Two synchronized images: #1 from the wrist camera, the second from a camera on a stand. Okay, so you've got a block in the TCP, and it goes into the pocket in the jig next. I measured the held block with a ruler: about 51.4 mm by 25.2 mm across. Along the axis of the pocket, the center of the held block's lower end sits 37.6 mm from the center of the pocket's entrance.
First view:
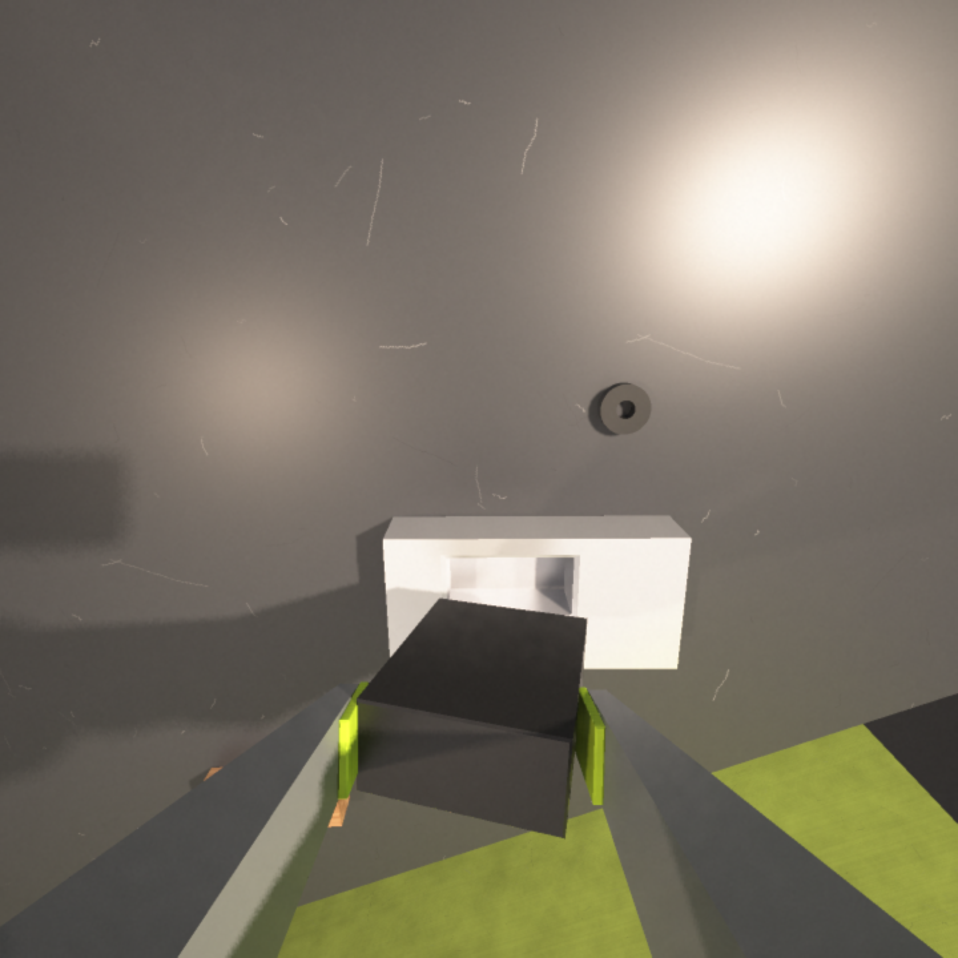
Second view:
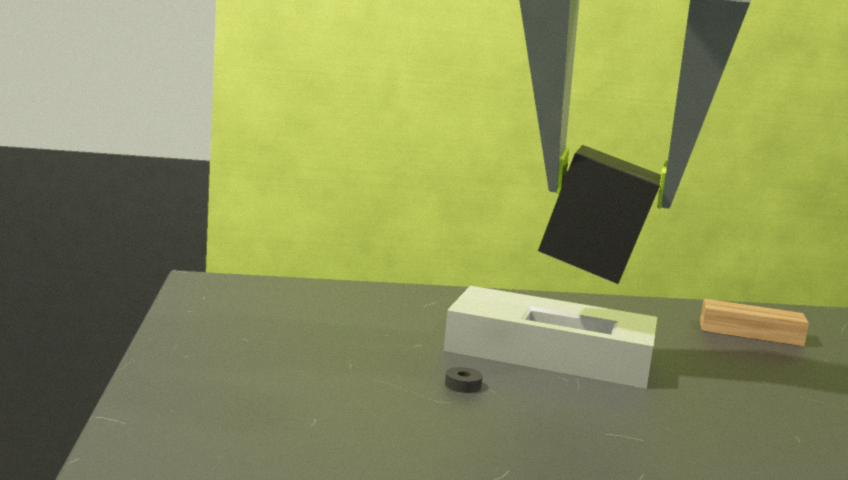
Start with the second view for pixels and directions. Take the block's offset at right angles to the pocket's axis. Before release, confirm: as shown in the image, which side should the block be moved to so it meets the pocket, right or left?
Left
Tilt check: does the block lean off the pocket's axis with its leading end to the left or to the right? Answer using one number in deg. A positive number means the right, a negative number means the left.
-13
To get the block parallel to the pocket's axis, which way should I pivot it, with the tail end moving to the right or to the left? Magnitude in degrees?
Left, 13 deg
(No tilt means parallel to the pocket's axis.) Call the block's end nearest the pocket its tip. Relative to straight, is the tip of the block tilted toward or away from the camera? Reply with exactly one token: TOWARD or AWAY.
AWAY
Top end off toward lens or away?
toward
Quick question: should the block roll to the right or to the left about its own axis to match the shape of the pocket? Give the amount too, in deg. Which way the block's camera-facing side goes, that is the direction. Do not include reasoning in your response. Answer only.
Right, 2 deg
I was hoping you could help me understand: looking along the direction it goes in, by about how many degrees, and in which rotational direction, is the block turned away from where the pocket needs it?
2° clockwise
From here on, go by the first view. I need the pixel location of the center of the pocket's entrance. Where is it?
(510, 589)
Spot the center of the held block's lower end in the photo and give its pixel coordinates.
(509, 641)
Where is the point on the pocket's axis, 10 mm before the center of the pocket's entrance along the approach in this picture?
(511, 601)
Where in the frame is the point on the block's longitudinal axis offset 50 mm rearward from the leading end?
(473, 729)
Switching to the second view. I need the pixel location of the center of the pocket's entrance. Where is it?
(569, 320)
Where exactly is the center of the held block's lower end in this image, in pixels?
(581, 261)
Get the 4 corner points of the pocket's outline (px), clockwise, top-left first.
(531, 307), (614, 321), (611, 333), (524, 318)
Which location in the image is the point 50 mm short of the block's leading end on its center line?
(610, 187)
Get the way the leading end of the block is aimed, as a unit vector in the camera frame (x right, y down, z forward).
[-0.28, 0.88, 0.38]
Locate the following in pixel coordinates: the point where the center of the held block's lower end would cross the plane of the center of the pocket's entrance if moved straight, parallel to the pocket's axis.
(573, 320)
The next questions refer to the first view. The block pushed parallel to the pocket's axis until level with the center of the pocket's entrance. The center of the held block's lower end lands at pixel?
(505, 589)
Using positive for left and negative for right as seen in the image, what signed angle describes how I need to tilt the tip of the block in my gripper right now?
13°
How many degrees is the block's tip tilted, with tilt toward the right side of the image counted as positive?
13°
